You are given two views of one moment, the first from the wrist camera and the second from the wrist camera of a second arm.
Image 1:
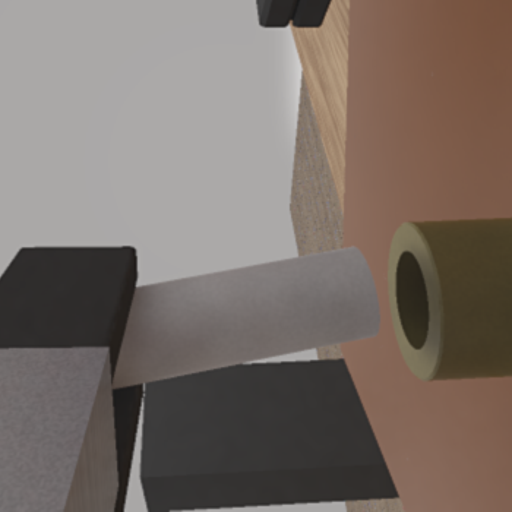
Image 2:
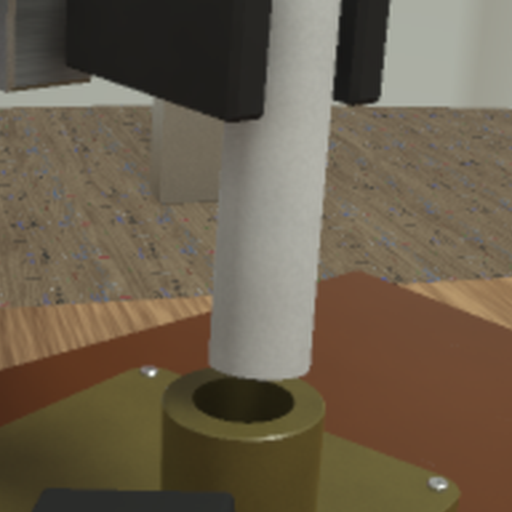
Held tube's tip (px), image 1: (362,291)
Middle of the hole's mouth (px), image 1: (410,299)
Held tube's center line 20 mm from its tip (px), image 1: (255,311)
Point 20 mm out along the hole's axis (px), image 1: (298,304)
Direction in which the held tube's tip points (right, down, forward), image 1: [0.98, -0.16, 0.10]
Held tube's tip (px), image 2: (259,364)
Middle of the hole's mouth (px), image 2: (243,399)
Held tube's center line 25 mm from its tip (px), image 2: (270,210)
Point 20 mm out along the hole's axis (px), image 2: (249,286)
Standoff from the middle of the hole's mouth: 7.7 mm
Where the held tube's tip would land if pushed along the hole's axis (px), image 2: (256,407)
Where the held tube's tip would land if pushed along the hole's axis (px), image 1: (404,289)
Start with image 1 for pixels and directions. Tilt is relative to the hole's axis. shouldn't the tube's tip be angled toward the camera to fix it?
yes
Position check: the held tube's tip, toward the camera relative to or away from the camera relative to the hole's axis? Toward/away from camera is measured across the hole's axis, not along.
Away
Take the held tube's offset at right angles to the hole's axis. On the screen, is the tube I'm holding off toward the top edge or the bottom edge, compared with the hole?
top
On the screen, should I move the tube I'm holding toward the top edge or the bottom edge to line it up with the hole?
bottom
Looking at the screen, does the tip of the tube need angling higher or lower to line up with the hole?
Lower
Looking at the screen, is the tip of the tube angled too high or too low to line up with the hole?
Too high
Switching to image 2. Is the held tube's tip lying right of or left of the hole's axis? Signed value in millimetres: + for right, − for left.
2.3
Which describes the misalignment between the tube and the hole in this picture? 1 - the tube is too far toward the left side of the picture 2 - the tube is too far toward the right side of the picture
2
